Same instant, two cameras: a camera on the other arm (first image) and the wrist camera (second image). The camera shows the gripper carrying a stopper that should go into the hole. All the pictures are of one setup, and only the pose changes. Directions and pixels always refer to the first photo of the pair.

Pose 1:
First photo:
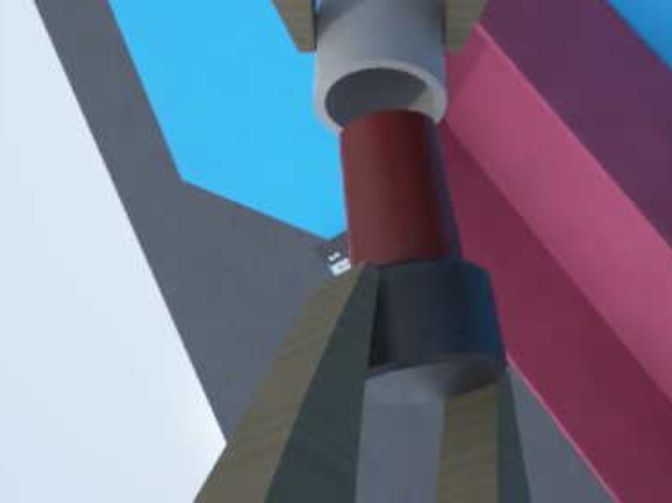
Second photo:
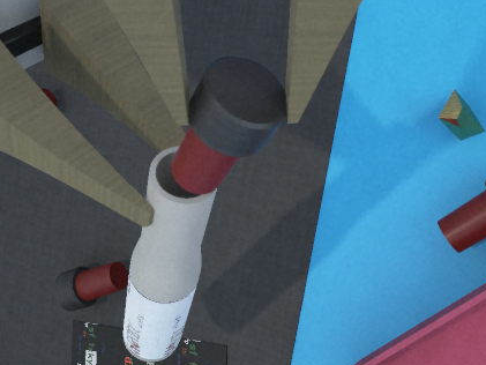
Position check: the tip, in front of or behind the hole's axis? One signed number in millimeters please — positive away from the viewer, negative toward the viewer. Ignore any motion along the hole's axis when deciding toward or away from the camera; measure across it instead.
3.3

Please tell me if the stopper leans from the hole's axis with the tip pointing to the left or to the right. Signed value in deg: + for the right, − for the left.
-7

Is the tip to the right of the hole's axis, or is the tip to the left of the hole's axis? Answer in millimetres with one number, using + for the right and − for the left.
1.3

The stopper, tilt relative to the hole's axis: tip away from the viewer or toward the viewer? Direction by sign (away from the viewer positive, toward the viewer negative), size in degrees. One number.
-10

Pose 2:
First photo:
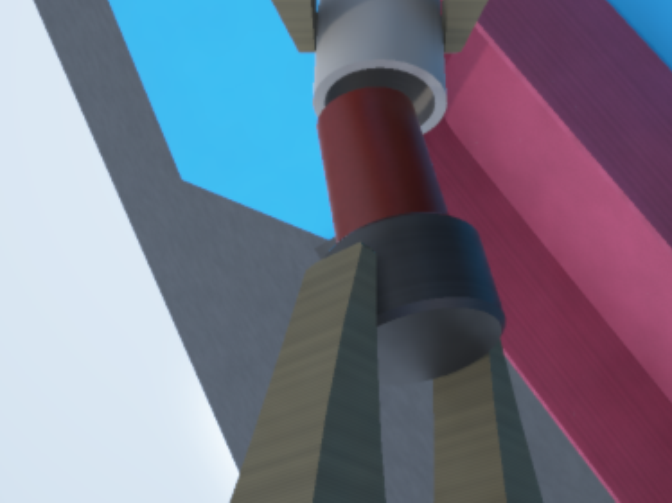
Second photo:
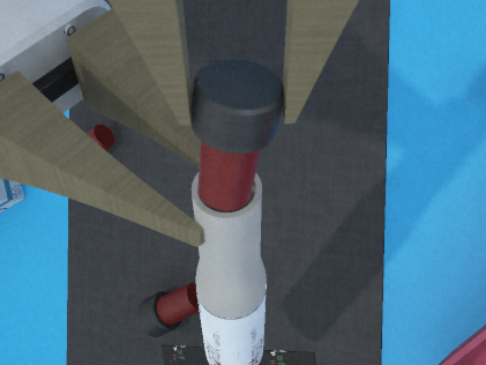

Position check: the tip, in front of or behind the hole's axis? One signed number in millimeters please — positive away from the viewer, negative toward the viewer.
1.3

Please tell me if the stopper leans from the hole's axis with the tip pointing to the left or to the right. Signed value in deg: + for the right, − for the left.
-11

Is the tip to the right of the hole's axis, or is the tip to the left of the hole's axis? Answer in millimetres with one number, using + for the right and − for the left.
-2.4

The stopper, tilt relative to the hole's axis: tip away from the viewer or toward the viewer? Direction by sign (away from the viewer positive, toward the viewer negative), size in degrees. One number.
0

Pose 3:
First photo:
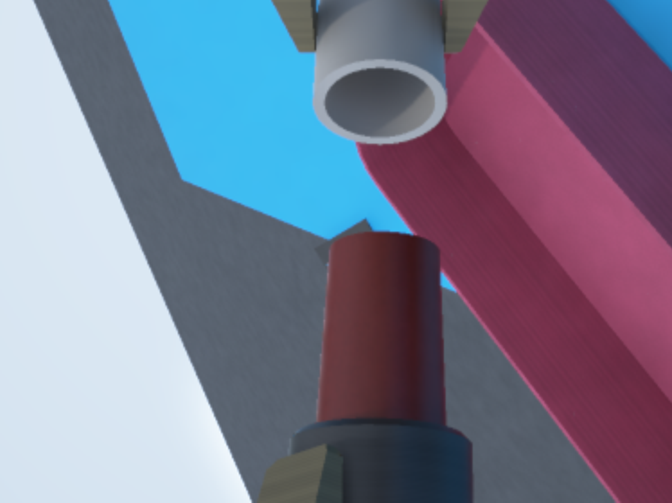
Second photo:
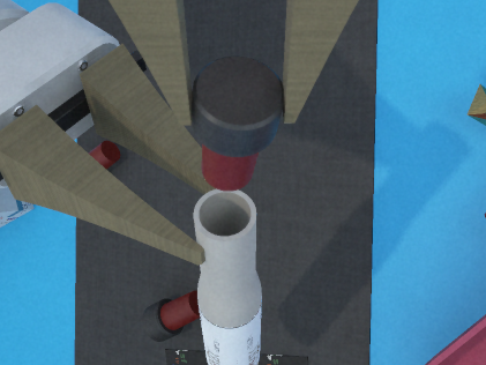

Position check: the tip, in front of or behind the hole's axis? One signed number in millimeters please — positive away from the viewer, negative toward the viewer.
1.6

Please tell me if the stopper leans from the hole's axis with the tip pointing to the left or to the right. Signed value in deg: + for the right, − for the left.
1

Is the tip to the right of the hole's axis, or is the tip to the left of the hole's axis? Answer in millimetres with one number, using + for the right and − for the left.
0.7

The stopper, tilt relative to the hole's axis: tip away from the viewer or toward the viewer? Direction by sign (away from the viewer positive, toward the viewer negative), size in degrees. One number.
-9
